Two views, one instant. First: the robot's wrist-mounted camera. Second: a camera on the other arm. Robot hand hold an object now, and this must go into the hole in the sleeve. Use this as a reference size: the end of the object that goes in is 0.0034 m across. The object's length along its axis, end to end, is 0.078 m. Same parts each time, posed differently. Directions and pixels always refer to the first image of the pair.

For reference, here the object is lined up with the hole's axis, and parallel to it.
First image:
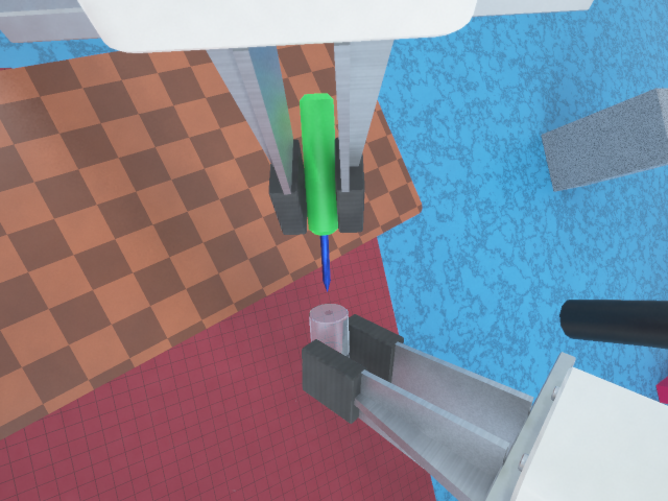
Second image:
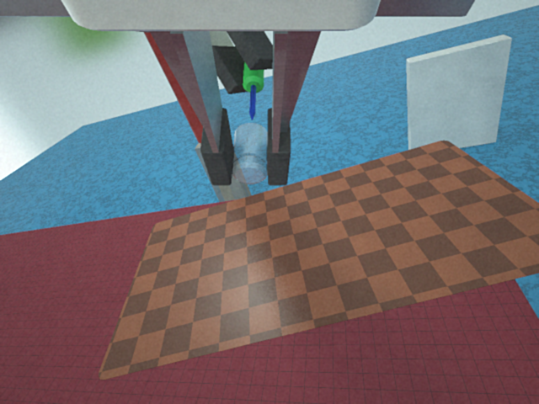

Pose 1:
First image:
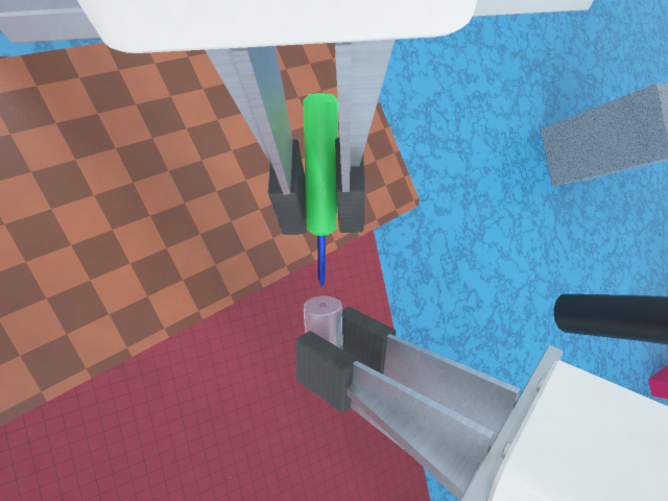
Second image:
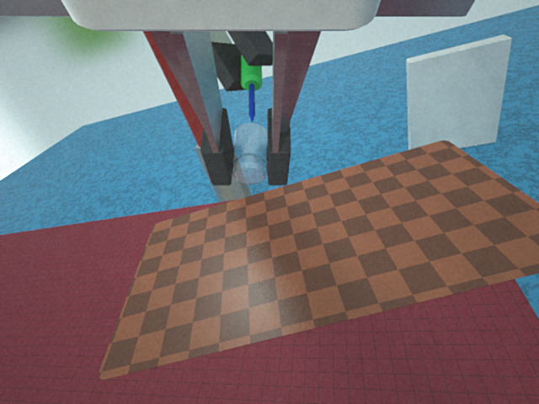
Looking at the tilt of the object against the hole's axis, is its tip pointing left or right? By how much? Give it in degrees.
2.2° left

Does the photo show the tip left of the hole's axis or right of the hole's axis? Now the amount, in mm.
0.1 mm right

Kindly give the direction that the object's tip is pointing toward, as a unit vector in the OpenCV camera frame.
[-0.01, 0.90, 0.44]

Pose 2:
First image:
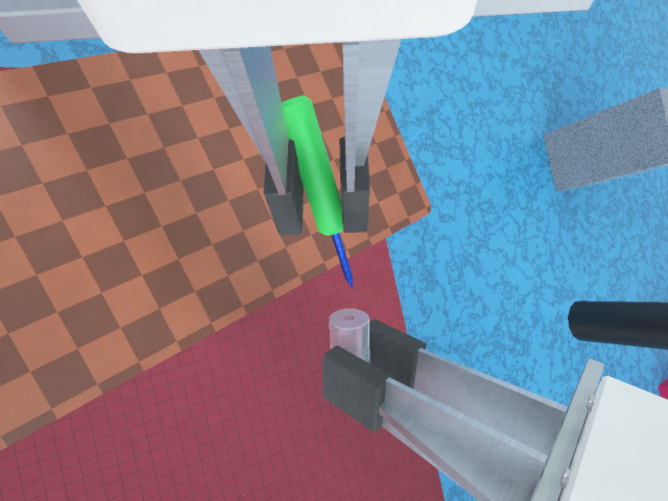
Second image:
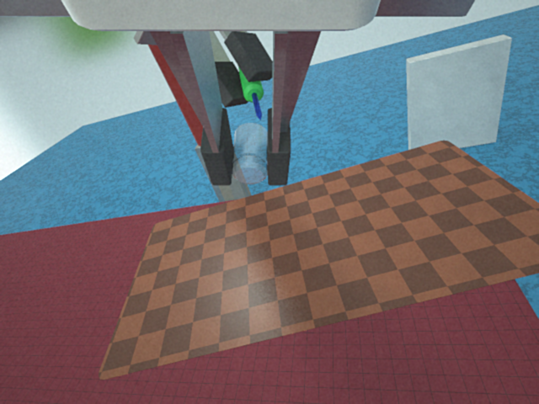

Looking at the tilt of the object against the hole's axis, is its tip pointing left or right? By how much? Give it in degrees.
14.2° right

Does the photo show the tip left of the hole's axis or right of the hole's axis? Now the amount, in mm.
1.8 mm right

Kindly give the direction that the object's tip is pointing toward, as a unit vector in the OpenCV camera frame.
[0.29, 0.90, 0.33]

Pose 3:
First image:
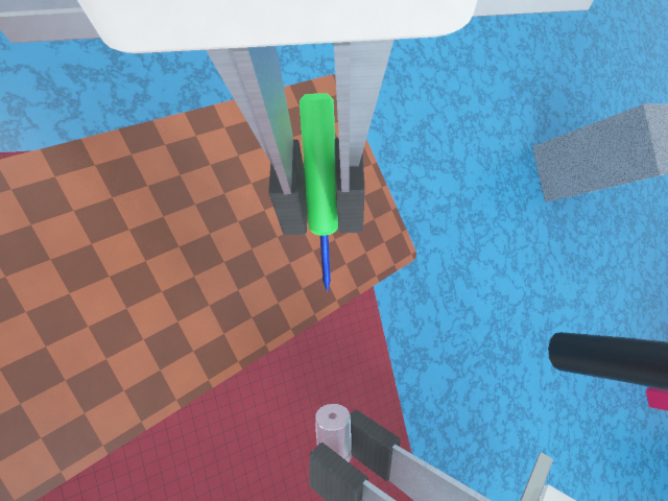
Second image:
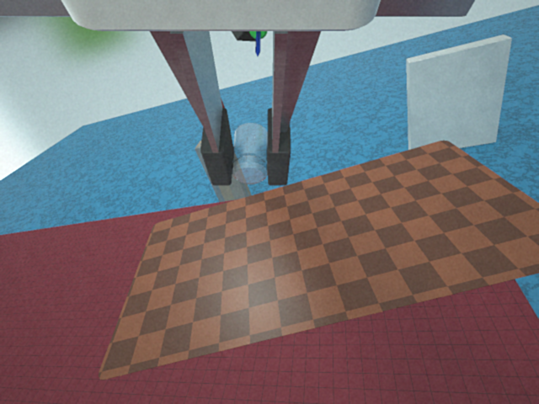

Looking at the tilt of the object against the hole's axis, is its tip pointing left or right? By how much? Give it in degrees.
0.0°

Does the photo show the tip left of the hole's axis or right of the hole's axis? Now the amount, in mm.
0.9 mm right

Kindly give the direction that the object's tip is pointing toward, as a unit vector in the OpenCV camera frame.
[0.05, 0.94, 0.35]

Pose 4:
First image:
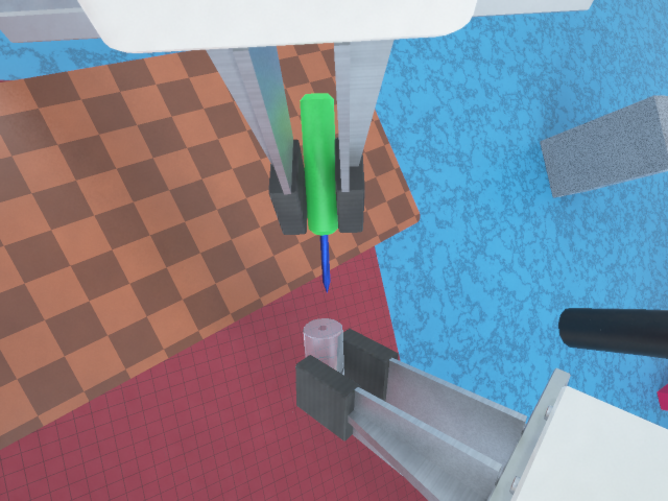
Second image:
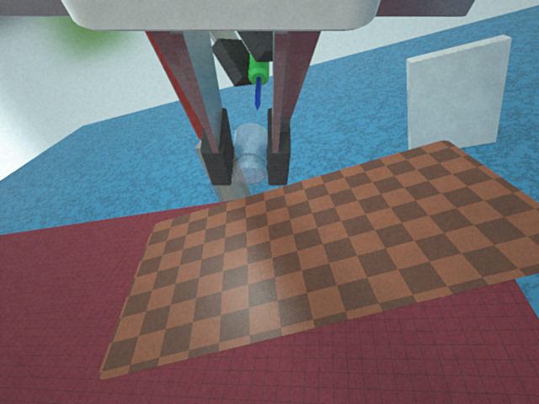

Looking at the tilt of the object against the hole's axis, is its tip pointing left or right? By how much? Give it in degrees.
0.1° left

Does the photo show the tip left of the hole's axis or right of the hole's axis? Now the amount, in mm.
2.7 mm right

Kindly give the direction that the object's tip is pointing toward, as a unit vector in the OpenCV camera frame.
[0.04, 0.95, 0.32]

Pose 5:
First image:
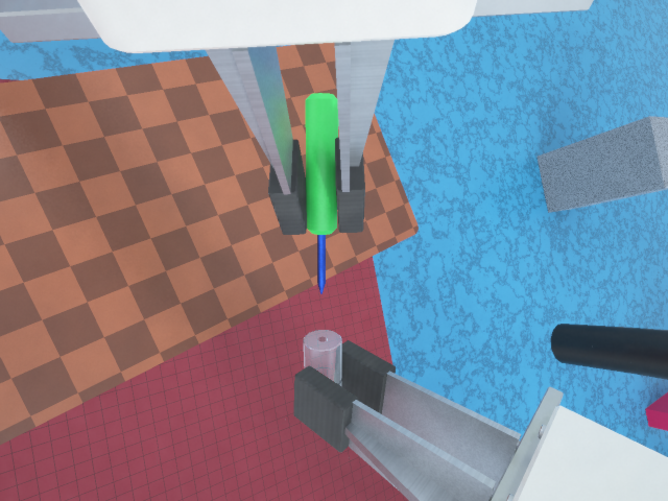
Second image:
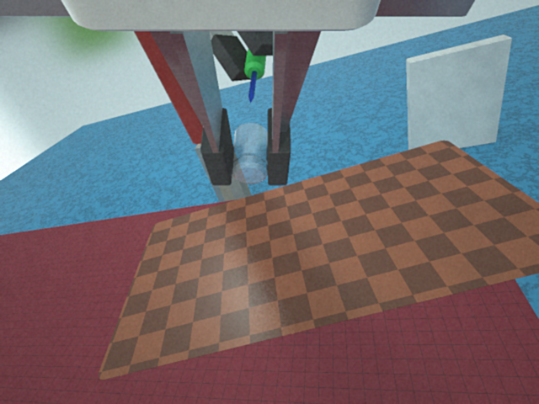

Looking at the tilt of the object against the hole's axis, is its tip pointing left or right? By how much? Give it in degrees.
1.1° left

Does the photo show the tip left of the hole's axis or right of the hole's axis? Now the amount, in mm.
0.1 mm left

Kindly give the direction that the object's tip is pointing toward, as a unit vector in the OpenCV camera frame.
[-0.01, 0.96, 0.27]
